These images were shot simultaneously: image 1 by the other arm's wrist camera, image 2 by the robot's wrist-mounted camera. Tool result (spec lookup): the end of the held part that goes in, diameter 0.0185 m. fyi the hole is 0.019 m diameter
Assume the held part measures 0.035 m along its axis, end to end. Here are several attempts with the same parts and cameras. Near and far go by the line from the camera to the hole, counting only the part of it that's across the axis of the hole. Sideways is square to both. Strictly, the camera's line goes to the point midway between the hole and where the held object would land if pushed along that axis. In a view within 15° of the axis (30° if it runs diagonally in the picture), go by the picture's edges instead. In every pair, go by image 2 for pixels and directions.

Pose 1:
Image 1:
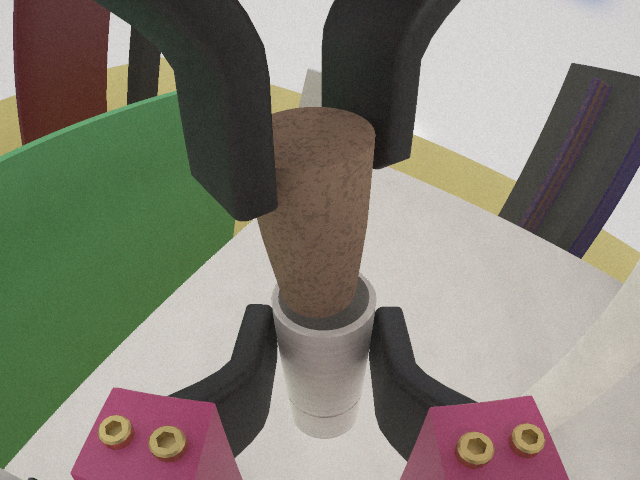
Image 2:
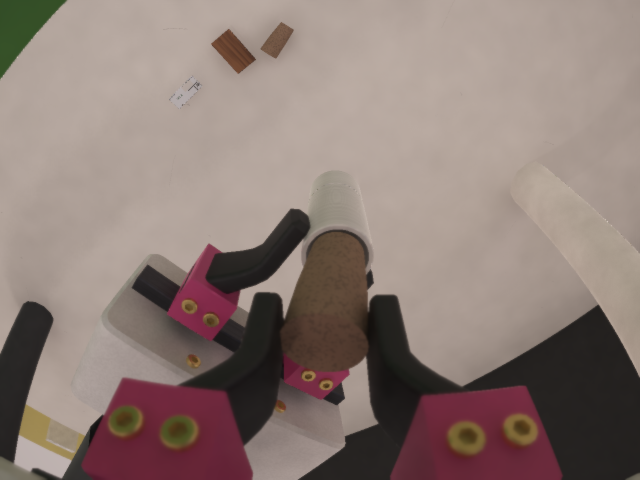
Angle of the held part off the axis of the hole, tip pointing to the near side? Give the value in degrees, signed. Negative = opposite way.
+4
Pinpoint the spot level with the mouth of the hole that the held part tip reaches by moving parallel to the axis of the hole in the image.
[337, 252]

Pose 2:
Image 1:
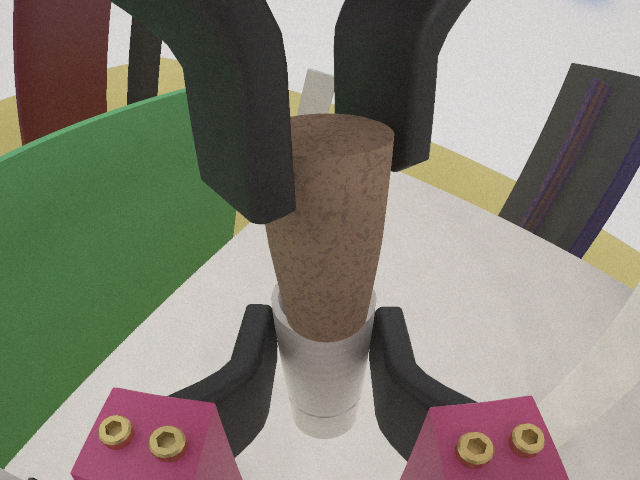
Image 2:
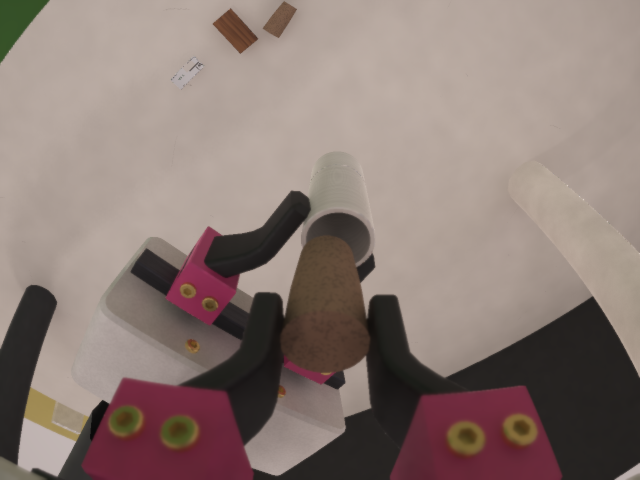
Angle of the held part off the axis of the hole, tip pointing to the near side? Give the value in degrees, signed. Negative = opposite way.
-2
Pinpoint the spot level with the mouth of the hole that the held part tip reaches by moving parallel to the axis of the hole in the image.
[326, 255]

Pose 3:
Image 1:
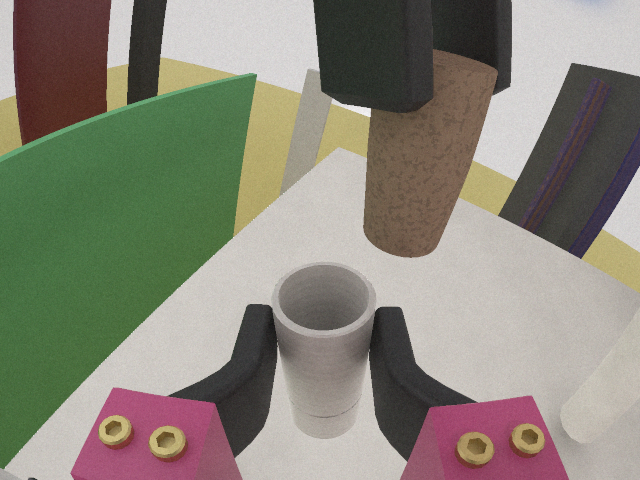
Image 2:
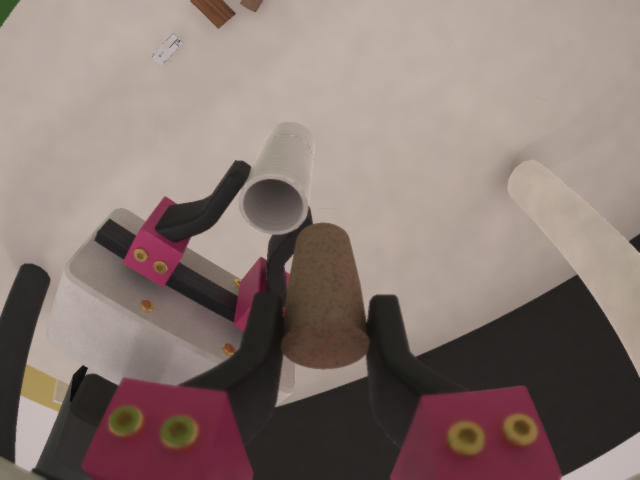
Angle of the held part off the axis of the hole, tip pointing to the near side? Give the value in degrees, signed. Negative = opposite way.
+4
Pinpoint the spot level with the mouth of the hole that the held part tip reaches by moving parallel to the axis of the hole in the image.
[323, 221]

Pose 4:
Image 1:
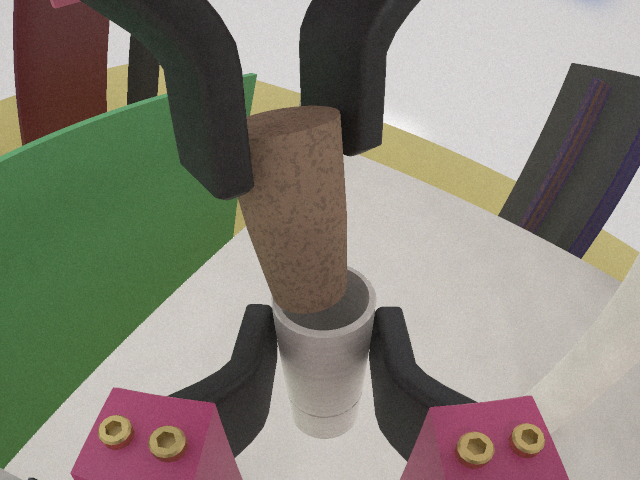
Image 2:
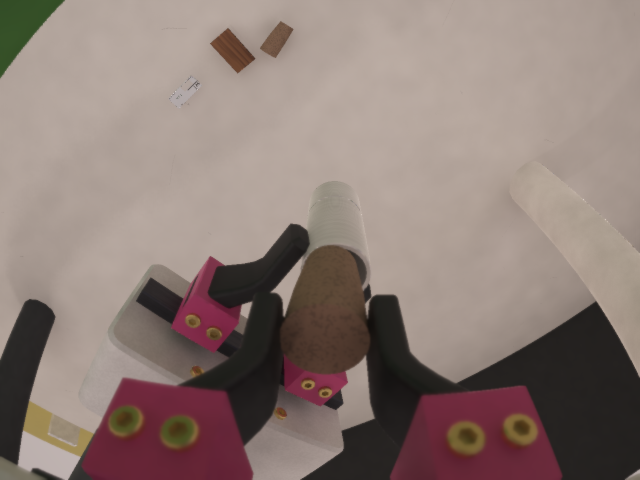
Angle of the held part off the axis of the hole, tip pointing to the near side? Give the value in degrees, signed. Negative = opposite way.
-7
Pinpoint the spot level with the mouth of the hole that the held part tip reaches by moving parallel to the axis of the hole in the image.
[330, 266]

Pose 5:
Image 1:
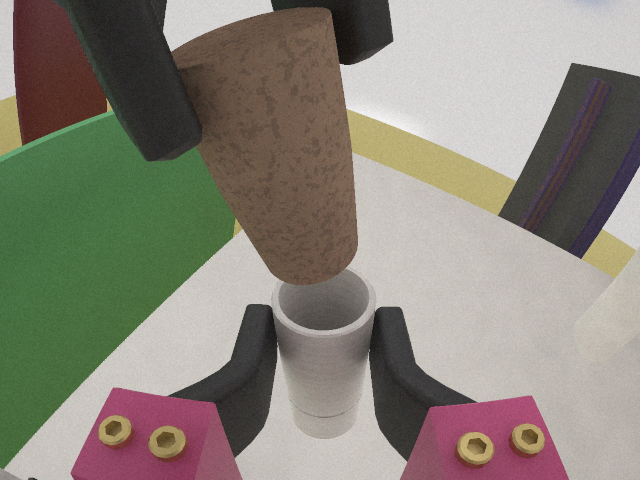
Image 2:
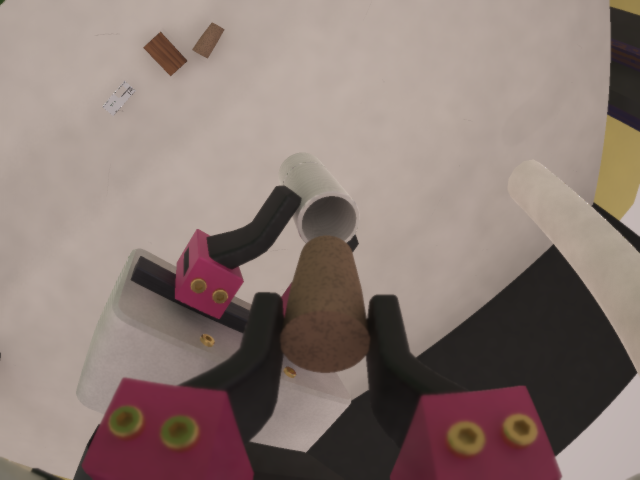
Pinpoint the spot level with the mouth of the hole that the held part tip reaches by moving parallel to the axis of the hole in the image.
[314, 232]

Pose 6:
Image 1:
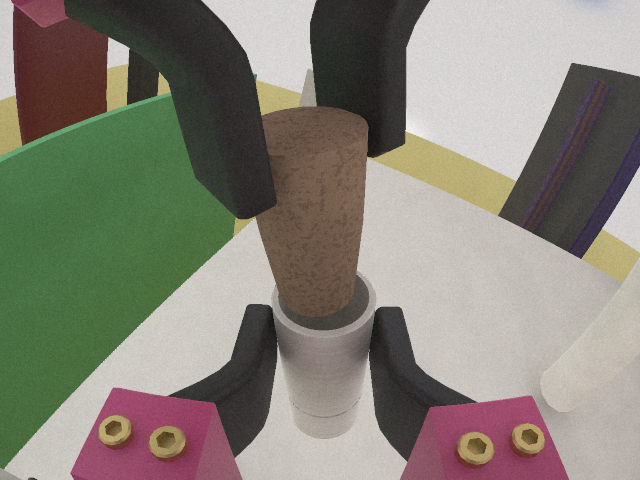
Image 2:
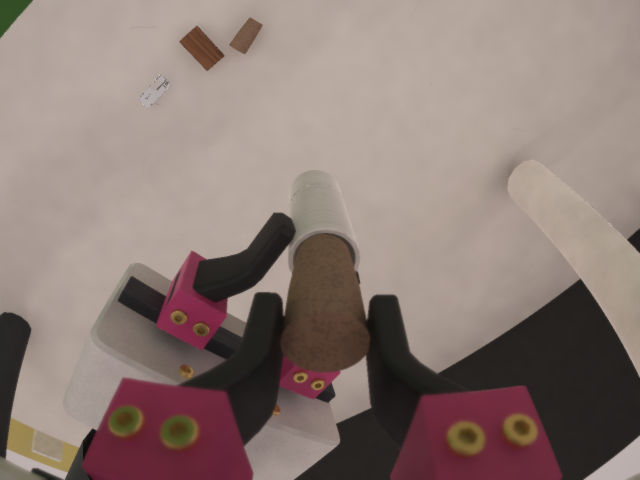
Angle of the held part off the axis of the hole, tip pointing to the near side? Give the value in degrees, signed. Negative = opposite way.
0
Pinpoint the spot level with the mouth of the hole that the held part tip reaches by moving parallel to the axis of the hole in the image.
[323, 255]
